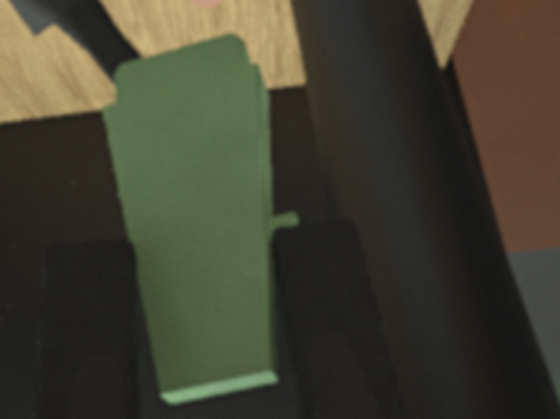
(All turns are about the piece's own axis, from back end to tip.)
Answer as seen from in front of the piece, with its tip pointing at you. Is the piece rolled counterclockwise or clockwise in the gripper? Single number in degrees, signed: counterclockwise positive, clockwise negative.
-16
